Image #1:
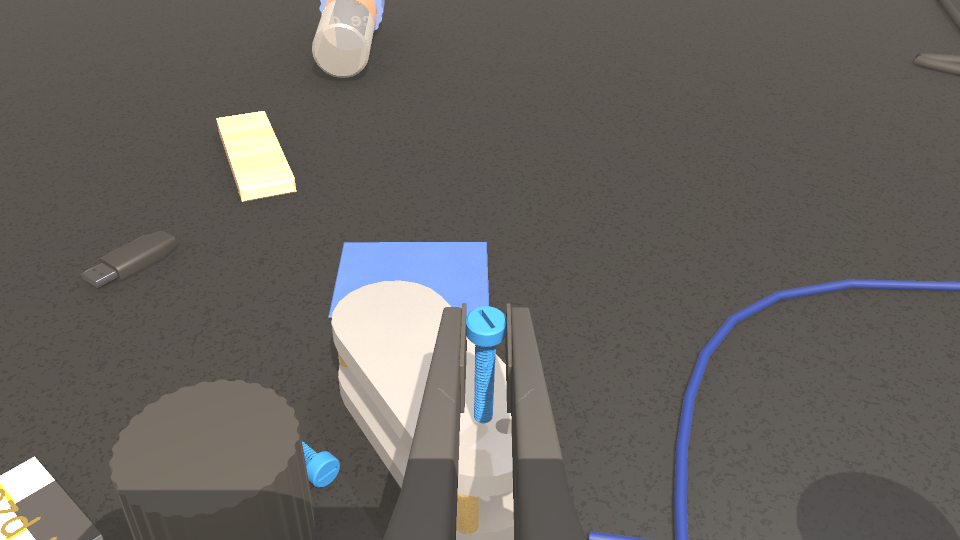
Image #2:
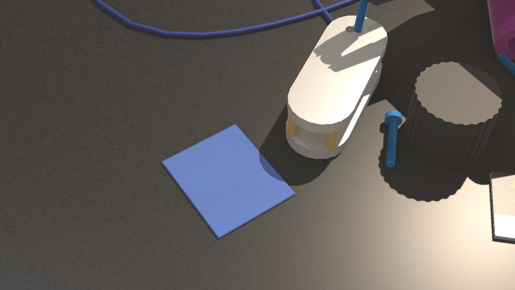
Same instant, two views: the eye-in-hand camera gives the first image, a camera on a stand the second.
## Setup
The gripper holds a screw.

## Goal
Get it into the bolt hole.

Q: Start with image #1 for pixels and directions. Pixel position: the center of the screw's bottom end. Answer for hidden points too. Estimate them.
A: [483, 416]

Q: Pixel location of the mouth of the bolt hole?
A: [506, 426]

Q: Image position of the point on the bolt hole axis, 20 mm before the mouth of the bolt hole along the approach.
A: [508, 353]

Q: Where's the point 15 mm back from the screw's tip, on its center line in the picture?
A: [484, 367]

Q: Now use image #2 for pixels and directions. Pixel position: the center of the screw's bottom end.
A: [357, 30]

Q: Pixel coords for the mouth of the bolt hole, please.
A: [350, 29]

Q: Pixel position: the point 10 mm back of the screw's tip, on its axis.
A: [361, 12]

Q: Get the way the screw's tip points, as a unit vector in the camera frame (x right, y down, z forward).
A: [-0.08, 0.67, 0.74]

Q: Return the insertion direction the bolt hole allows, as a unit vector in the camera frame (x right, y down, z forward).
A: [0.00, 0.62, 0.78]

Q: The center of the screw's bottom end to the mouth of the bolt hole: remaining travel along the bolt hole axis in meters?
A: 0.0029 m

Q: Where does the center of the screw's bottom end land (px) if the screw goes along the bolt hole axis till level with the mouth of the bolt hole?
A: [356, 35]

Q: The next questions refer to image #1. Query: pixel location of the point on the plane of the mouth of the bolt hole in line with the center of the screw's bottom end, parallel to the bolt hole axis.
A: [483, 426]

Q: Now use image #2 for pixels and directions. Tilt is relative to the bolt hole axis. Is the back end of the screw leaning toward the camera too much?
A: No

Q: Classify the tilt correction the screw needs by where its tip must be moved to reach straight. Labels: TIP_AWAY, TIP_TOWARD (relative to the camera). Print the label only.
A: TIP_AWAY

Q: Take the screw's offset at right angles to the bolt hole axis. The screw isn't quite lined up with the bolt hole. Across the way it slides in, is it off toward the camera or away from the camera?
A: toward

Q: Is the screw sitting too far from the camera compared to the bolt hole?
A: No

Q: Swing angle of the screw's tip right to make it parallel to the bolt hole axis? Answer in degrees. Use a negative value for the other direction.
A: +4

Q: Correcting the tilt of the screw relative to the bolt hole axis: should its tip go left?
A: no

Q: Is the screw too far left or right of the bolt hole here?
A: right

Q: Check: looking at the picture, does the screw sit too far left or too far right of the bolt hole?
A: Too far right
